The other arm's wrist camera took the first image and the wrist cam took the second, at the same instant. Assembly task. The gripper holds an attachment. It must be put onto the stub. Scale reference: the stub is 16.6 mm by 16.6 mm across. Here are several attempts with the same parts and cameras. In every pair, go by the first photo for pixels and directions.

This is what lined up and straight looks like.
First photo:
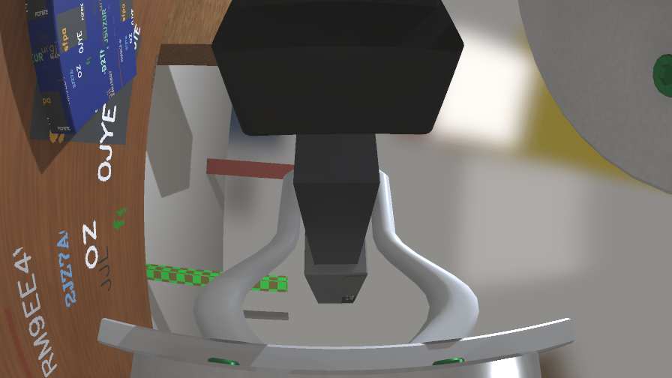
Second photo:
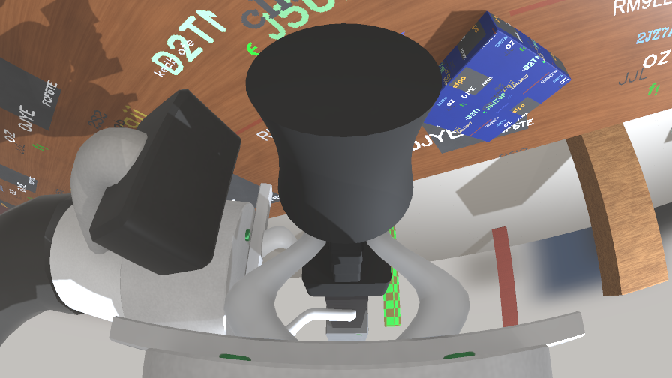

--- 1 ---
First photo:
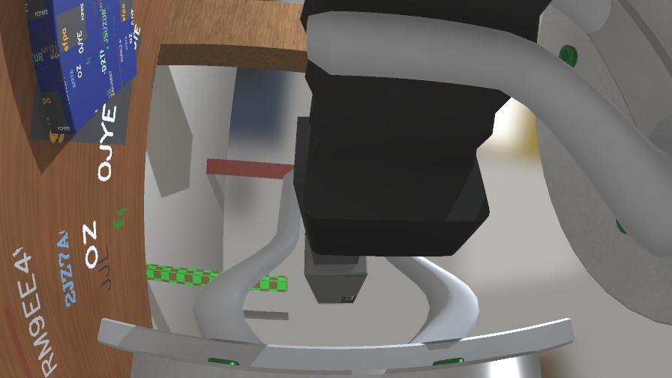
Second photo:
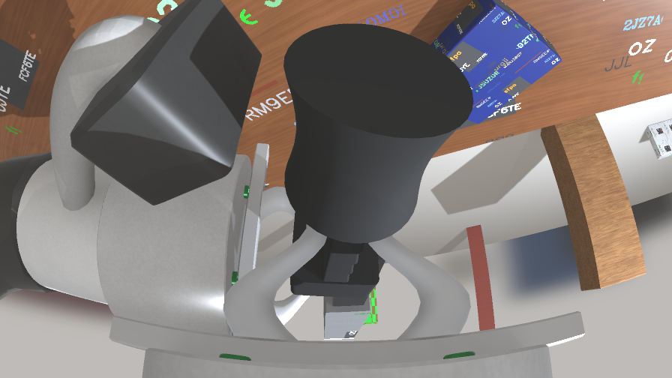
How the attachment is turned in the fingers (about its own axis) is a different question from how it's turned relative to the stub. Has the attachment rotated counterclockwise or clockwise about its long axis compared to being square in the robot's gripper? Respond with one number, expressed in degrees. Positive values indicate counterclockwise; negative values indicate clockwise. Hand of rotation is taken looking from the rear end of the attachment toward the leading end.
0
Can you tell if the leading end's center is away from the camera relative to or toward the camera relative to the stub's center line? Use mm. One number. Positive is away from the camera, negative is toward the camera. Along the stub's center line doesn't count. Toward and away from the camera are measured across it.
-9
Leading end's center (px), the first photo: (383, 191)

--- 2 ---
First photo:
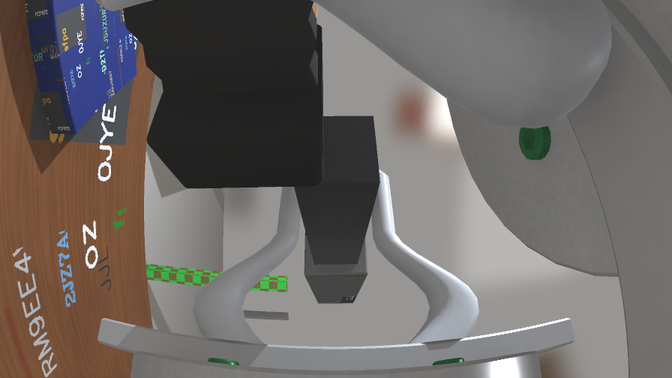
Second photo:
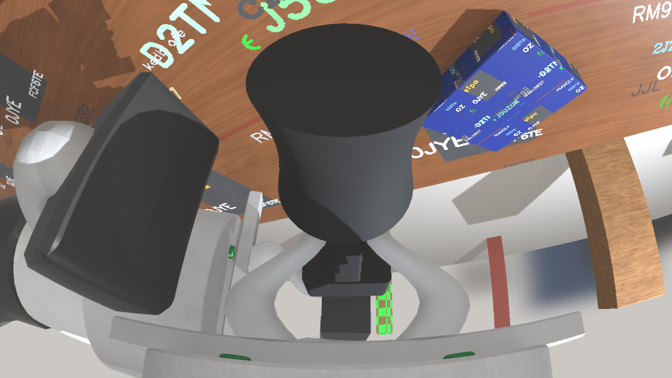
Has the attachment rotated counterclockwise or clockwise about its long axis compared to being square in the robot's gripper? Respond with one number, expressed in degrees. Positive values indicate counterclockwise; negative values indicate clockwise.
0
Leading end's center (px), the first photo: (255, 127)

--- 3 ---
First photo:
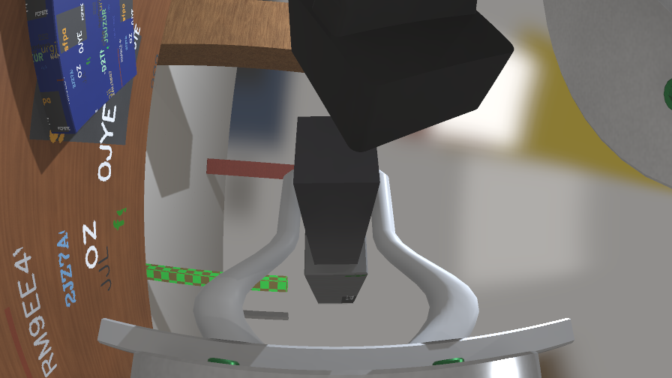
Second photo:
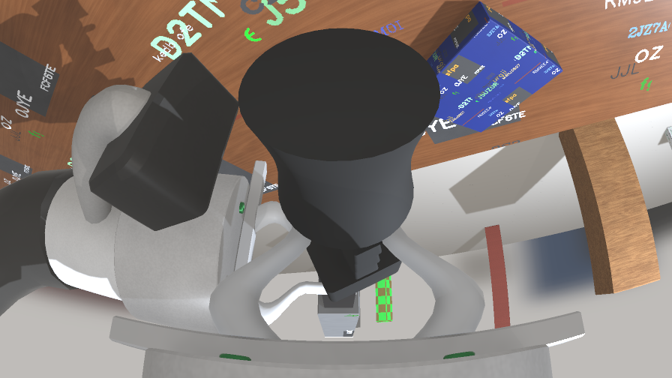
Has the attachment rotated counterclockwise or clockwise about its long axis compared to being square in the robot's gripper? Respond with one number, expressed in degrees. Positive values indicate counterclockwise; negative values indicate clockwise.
+25
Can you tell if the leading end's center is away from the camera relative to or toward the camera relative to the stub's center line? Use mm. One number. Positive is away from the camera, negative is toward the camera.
+5
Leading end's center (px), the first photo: (384, 73)

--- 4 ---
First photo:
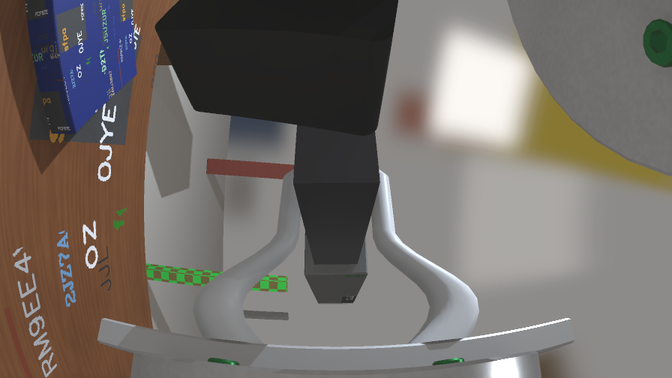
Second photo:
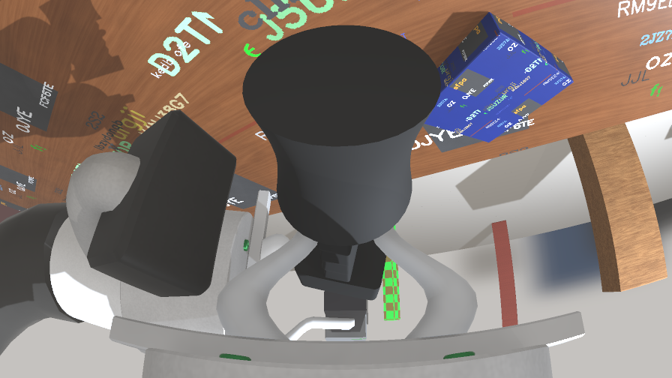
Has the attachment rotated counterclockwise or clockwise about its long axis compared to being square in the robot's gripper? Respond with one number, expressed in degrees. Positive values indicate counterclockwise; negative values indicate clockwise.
-13
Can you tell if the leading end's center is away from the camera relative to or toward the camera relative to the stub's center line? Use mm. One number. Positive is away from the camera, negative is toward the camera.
+1
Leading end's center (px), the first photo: (301, 58)
